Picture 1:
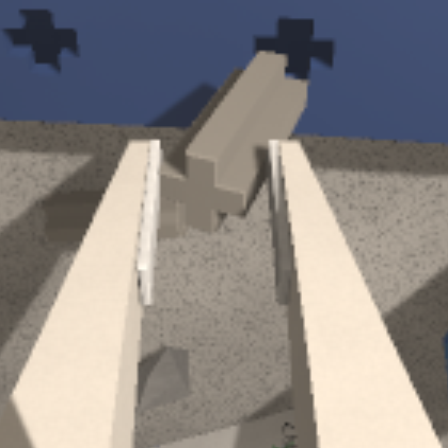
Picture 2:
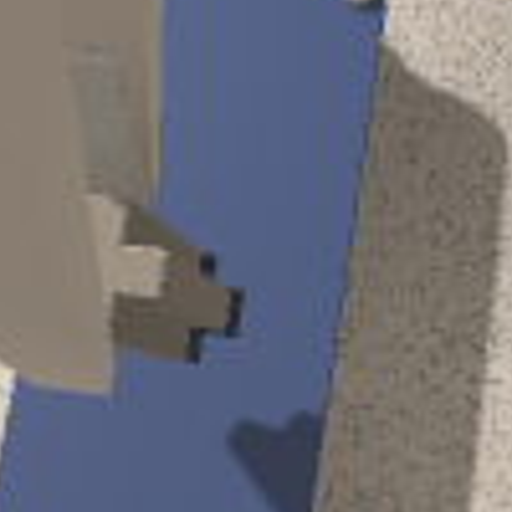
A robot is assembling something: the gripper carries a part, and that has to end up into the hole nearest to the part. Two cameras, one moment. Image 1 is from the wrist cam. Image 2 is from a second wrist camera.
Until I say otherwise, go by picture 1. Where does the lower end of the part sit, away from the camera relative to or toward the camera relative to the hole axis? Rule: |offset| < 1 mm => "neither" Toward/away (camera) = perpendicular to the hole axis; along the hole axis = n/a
neither
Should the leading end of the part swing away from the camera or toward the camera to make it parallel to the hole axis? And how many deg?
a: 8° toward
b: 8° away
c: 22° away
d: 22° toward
a
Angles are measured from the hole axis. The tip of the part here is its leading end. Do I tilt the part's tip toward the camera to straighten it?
Yes.
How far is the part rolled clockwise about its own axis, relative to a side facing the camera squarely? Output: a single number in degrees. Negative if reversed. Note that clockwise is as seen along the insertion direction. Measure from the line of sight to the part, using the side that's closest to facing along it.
-25
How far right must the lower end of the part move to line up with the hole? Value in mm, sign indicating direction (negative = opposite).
4.5
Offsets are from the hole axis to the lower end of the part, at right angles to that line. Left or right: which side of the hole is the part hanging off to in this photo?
left
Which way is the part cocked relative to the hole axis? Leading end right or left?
Right
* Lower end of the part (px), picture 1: [271, 85]
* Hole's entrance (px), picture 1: [293, 52]
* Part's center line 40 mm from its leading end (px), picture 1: [200, 195]
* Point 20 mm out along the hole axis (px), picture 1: [292, 108]
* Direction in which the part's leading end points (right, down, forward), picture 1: [0.35, -0.55, 0.76]
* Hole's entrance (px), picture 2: [183, 305]
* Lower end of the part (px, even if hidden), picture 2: [174, 304]
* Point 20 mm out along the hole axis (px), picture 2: [179, 255]
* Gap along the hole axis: 12.8 mm
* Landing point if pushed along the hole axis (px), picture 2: [177, 333]
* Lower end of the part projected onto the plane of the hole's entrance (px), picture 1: [272, 51]
